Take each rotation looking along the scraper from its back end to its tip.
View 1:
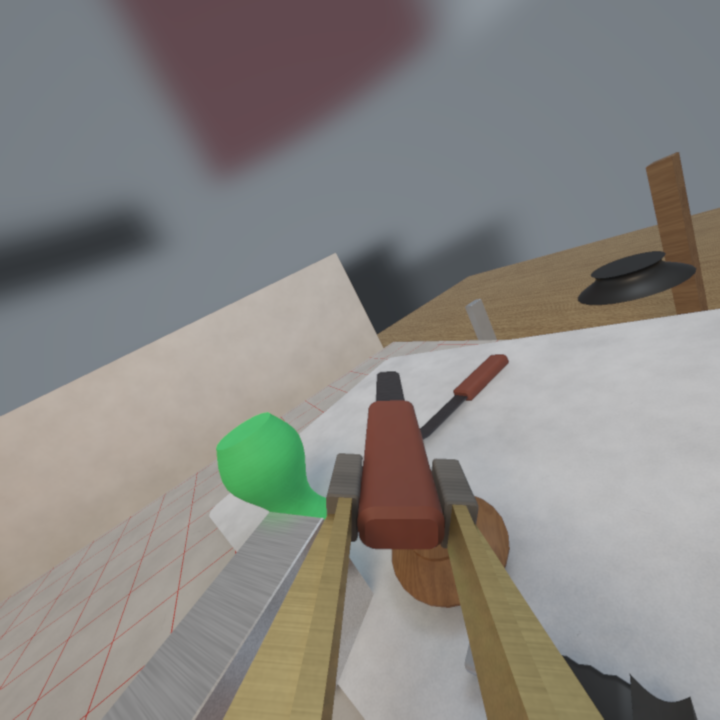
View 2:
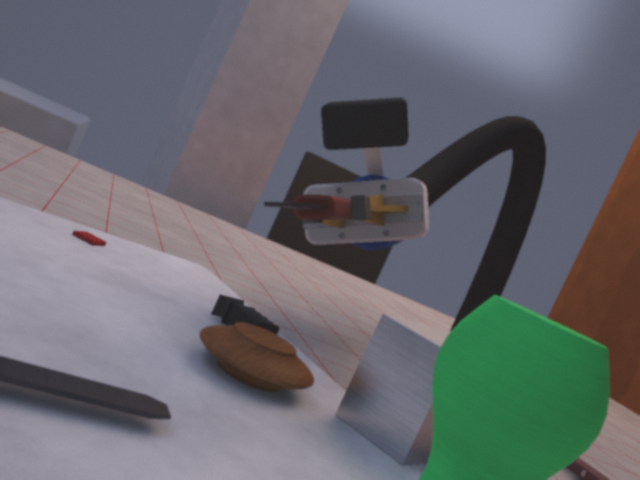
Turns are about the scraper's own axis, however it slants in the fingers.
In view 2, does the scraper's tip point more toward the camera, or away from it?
toward
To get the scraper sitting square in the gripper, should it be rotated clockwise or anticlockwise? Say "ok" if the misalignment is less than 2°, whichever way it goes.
clockwise
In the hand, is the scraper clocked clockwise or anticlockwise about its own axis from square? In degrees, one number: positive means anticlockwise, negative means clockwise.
5
